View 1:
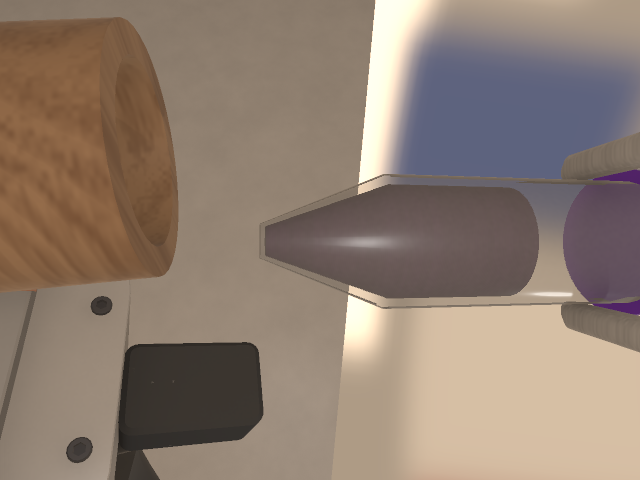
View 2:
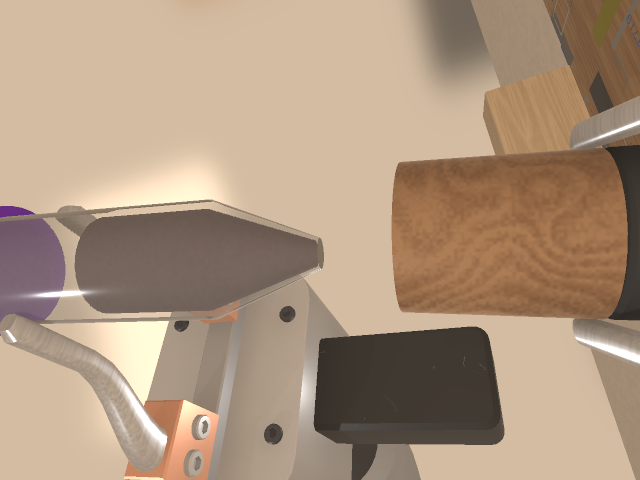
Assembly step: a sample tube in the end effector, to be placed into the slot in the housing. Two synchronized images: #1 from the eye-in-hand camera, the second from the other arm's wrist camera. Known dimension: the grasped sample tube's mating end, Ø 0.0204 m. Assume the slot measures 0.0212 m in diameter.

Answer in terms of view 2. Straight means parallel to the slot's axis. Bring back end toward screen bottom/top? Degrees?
Toward screen top, 2.6°
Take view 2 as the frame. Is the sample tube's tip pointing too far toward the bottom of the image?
No
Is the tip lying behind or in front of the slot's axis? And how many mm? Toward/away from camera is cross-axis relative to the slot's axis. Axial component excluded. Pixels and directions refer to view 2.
16 mm in front
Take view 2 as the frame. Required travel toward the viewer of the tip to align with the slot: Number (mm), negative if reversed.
-16
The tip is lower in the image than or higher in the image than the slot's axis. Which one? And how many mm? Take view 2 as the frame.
3 mm lower
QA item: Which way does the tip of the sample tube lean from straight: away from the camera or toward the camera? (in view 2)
The tip leans 6.2° away from the camera.
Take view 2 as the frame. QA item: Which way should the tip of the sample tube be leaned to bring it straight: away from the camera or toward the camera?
The tip should be leaned 6.2° toward the camera.
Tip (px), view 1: (259, 241)
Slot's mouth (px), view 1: (149, 154)
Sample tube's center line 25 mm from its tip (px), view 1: (422, 241)
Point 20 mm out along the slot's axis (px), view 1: (321, 142)
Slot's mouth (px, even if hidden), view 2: (403, 237)
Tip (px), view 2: (320, 253)
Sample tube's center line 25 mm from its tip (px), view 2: (180, 261)
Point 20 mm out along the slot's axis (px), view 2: (304, 238)
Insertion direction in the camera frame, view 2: [0.95, -0.02, -0.31]
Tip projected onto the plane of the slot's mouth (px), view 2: (389, 252)
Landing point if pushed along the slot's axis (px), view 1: (180, 248)
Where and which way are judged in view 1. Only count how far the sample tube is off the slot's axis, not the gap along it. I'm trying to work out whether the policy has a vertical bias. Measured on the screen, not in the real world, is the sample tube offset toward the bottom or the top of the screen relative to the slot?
Bottom
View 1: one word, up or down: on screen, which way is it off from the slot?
down
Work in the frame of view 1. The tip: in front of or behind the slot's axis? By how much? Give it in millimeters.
11 mm behind
